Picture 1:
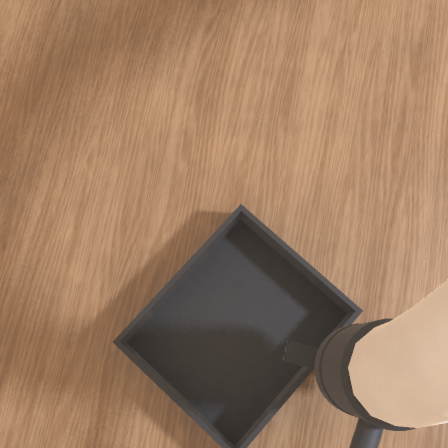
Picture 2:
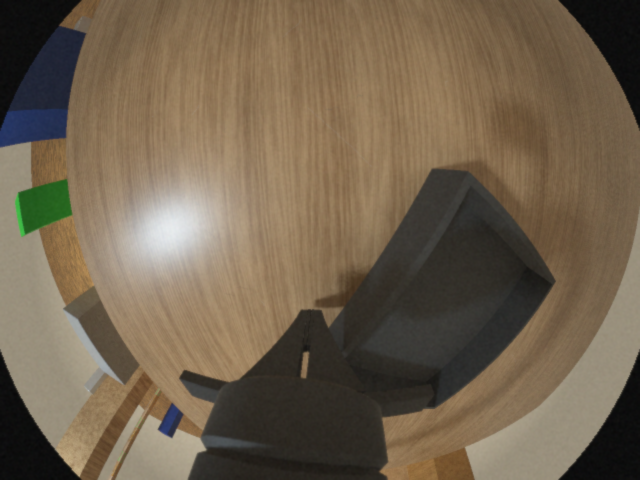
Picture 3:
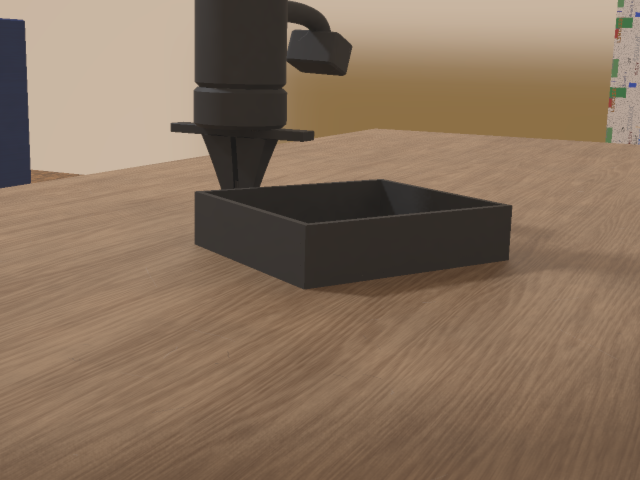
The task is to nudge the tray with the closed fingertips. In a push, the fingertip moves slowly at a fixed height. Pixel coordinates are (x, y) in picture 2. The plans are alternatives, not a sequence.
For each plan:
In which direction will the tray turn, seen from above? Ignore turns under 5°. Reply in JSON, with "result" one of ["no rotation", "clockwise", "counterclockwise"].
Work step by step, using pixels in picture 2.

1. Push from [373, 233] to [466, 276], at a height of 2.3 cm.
Center of mass: [441, 322]
Looking along the push, its line passes 3.7 cm left of the center of mass.
Pushing on the left turns it clockwise.
Answer: {"result": "clockwise"}

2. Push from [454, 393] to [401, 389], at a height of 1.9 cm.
Center of mass: [441, 322]
Looking along the push, its line passes 6.5 cm left of the center of mass.
Pushing on the left turns it clockwise.
Answer: {"result": "clockwise"}

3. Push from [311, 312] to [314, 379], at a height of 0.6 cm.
Center of mass: [441, 322]
Looking along the push, its line passes 8.4 cm right of the center of mass.
Pushing on the right turns it counterclockwise.
Answer: {"result": "counterclockwise"}

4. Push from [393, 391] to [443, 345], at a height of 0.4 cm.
Center of mass: [441, 322]
Looking along the push, its line passes 2.7 cm right of the center of mass.
Pushing on the right turns it counterclockwise.
Answer: {"result": "counterclockwise"}

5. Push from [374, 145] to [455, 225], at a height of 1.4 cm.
Center of mass: [441, 322]
Looking along the push, its line passes 4.5 cm left of the center of mass.
Pushing on the left turns it clockwise.
Answer: {"result": "clockwise"}

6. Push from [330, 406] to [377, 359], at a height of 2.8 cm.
Center of mass: [441, 322]
Looking along the push, its line passes 4.0 cm left of the center of mass.
Pushing on the left turns it clockwise.
Answer: {"result": "clockwise"}
